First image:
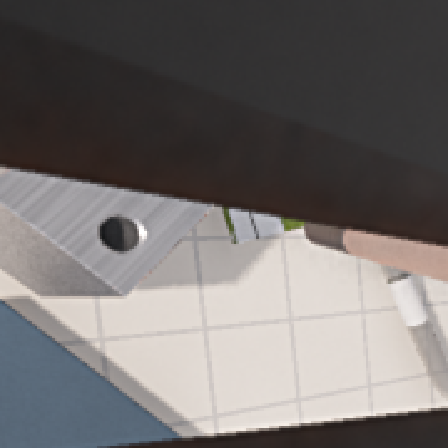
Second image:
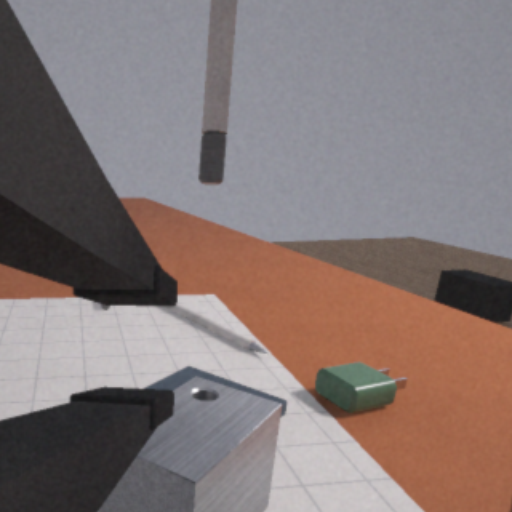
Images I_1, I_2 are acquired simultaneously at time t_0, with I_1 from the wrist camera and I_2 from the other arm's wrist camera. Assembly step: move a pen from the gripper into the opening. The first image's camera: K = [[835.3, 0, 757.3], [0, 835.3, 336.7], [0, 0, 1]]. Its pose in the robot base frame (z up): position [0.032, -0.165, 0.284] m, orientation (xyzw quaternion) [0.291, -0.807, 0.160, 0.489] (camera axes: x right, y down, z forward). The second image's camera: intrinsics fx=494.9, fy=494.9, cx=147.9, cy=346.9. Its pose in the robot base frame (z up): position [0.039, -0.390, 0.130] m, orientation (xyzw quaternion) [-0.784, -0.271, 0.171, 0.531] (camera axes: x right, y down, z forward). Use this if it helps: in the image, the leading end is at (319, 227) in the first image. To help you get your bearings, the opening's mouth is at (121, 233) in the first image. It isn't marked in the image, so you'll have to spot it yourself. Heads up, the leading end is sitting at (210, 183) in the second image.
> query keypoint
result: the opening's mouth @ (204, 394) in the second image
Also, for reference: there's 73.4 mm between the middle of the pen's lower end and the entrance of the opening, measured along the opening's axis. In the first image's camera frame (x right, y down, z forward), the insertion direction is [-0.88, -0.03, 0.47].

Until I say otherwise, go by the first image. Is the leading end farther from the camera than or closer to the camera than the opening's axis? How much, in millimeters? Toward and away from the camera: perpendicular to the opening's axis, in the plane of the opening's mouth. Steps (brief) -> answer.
The first image: leading end at (319, 227), opening at (121, 233)
The second image: leading end at (210, 183), opening at (204, 394)
Let g be the gap along the axis, d the offset away from the first image's camera, and s the offset downward in the first image
s ≈ 1.0 mm
In the first image it looks 33.2 mm out along the axis: 0.42 g + 0.91 d = 33.2
In the second image it looks 65.3 mm out along the axis: 0.89 g - 0.15 d + 0.43 s = 65.3
Solving: g = 73.3 mm, d = 2.6 mm
Answer: Farther, 2.6 mm
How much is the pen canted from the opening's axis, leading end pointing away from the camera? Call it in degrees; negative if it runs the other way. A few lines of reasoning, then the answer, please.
Leading end at (319, 227)
30 mm back along its center line: (409, 251)
If it were straight, that would be at (417, 221)
The difference has a component of 9.1 px closer to the camera
At about 4.29 px/mm, that's 9.1 / 4.29 = 2.1 mm
Its tail end leans asin(2.1 / 30) = 4° that way, so its leading end points farther from the camera
Answer: +4
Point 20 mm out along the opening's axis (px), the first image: (165, 231)
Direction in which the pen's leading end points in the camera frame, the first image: [-0.84, -0.22, 0.49]
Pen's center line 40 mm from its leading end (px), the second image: (220, 42)
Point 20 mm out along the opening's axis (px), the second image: (208, 343)
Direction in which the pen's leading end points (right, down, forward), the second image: [-0.05, 0.98, 0.19]
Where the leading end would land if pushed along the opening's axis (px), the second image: (197, 393)
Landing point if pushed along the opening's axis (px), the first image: (134, 237)
